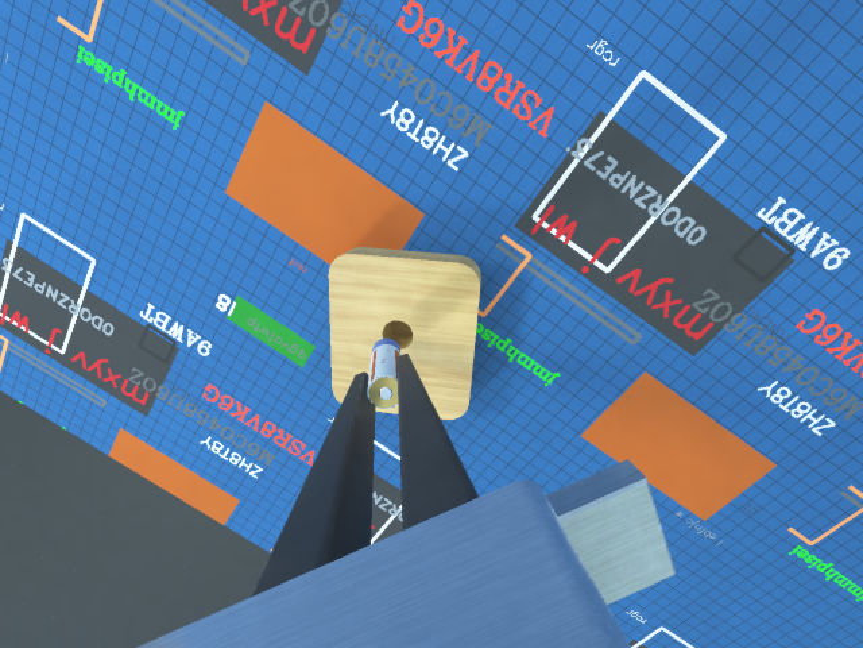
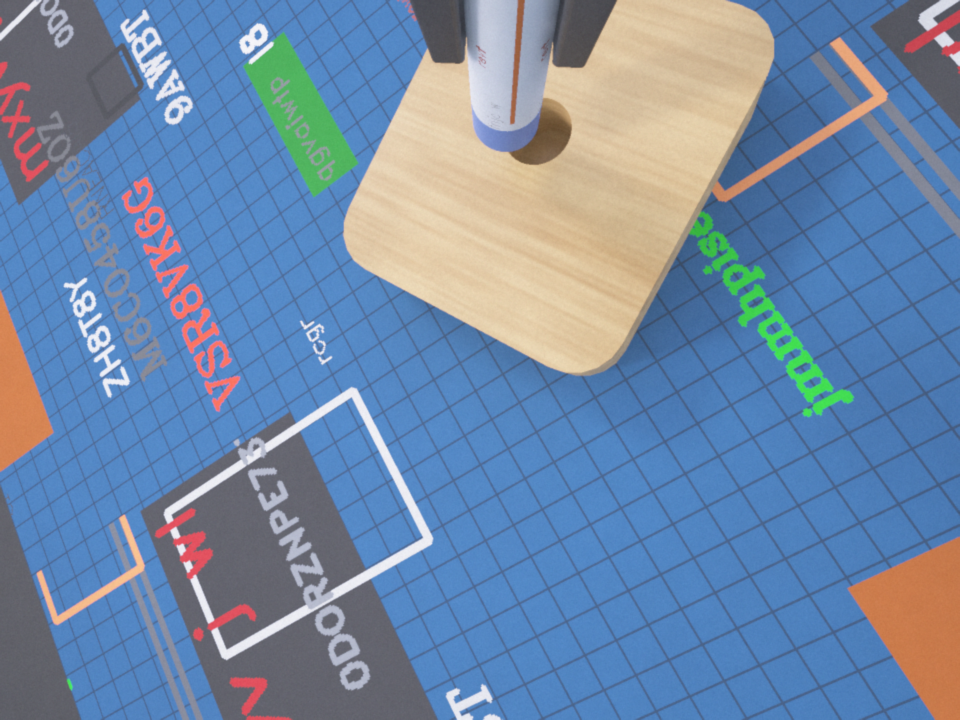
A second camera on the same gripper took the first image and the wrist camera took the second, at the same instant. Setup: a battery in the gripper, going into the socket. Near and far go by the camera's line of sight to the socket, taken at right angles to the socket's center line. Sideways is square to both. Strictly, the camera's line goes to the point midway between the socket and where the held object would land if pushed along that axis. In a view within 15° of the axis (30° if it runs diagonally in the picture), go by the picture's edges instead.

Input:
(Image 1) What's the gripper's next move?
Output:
Tilt the battery's tail end 9° left and 12° to the far side, pivoting on its tip. Shift the battery 0.53 cm to the near side. Then slide it straight in.
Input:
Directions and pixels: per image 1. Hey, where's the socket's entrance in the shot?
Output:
(397, 335)
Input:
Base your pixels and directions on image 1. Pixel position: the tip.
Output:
(386, 351)
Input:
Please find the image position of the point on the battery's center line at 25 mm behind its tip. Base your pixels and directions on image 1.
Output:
(386, 369)
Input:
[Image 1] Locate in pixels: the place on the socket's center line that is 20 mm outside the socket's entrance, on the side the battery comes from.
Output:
(388, 350)
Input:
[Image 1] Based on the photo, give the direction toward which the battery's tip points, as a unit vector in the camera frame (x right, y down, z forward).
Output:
[-0.12, -0.24, 0.96]
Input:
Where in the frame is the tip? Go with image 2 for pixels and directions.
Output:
(505, 120)
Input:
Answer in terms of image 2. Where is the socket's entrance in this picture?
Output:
(537, 131)
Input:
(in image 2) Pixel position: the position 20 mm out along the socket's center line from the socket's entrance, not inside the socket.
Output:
(518, 86)
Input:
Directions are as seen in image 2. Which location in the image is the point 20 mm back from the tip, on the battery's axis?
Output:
(508, 69)
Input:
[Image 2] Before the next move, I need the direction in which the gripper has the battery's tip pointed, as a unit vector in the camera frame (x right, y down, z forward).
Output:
[0.02, 0.06, 1.00]
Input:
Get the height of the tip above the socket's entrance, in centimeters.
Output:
1.19
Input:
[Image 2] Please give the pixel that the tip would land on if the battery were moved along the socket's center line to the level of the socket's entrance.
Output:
(517, 144)
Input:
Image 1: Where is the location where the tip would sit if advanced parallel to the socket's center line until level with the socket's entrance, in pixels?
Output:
(391, 342)
